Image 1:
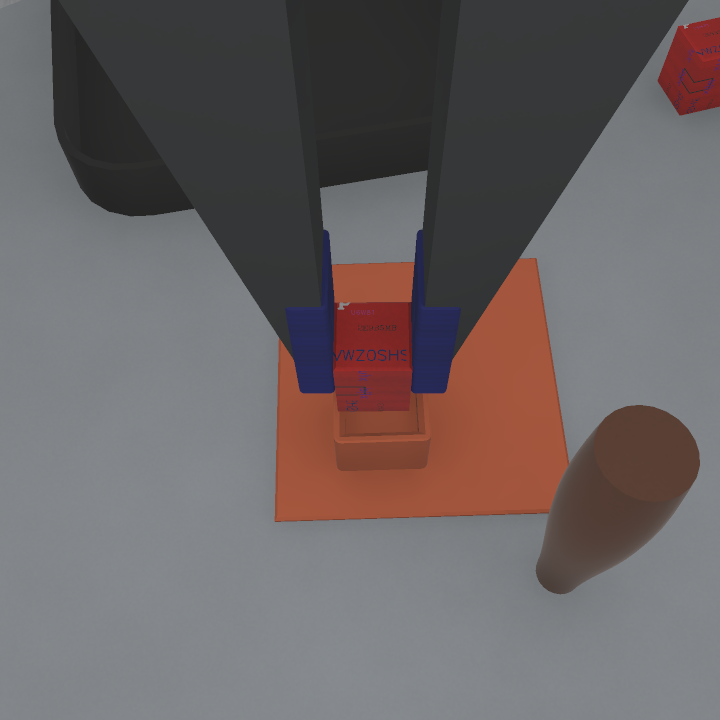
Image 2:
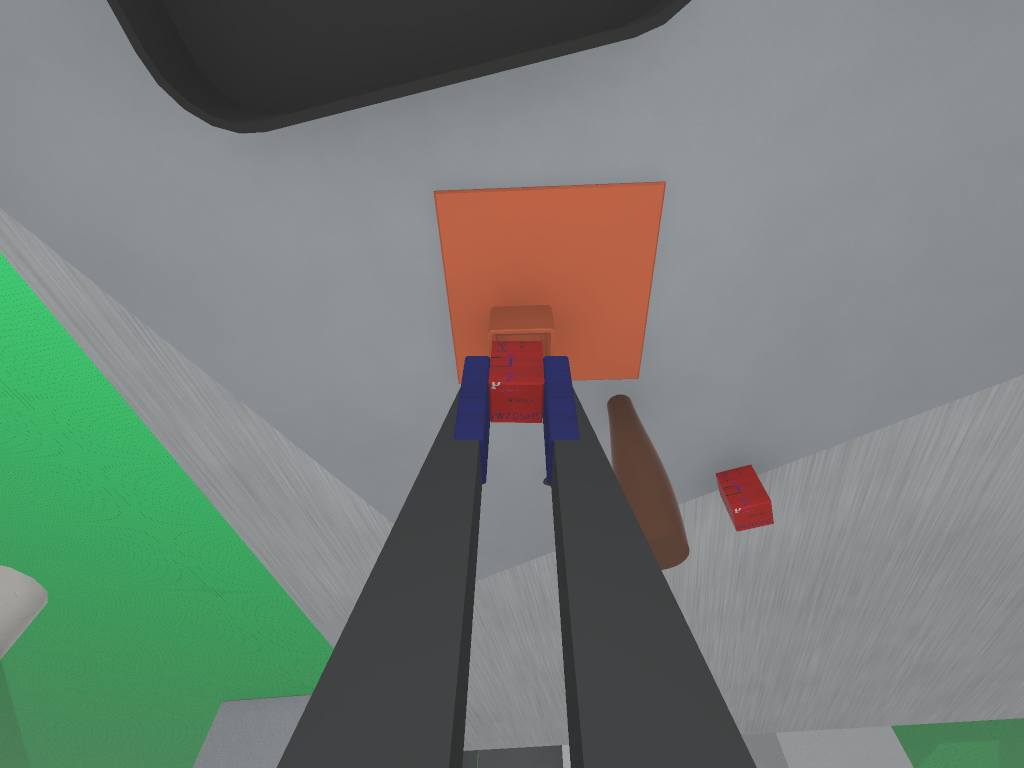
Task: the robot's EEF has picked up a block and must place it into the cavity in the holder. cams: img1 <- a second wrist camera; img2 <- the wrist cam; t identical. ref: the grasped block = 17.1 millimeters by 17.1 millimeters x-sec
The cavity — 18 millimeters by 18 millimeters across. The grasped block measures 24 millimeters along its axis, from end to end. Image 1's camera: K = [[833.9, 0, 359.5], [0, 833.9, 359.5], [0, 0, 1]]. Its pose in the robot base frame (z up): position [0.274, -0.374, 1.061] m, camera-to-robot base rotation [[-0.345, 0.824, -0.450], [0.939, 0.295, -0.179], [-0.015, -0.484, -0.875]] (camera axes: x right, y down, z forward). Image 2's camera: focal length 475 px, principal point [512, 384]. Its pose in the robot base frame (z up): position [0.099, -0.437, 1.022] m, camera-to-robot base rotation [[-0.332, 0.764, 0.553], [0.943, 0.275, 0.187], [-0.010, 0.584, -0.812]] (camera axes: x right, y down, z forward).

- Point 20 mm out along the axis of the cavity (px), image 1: [381, 358]
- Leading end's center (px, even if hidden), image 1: [373, 379]
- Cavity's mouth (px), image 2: [522, 358]
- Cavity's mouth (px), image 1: [380, 397]
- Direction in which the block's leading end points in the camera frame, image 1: [0.02, 0.44, 0.90]
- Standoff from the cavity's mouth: 5 mm
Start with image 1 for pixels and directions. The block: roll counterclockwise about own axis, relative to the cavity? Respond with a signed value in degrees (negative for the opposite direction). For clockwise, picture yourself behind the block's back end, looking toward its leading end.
-2.0
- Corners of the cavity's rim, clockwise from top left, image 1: [344, 366], [414, 364], [419, 429], [345, 431]
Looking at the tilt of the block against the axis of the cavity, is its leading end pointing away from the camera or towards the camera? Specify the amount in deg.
3.0° away
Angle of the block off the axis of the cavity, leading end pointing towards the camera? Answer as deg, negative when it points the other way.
-3.0
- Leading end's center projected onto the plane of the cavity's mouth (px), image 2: [517, 352]
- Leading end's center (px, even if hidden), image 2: [517, 360]
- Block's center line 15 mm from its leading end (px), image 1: [372, 352]
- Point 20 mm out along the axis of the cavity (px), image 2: [522, 390]
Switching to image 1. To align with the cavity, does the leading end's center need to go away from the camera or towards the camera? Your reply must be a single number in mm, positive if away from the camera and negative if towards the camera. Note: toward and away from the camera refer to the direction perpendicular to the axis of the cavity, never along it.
-2
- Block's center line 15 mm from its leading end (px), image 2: [516, 386]
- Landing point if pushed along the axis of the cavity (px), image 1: [373, 388]
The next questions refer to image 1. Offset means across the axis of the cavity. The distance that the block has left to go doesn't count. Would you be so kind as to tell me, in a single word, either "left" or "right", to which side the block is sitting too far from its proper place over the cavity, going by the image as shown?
left
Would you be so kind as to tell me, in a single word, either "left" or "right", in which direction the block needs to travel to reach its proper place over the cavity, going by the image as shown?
right
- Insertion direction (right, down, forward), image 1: [0.01, 0.48, 0.88]
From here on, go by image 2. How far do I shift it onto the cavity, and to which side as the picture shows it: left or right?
2 mm to the right
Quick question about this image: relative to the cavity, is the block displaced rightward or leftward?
It's displaced leftward.
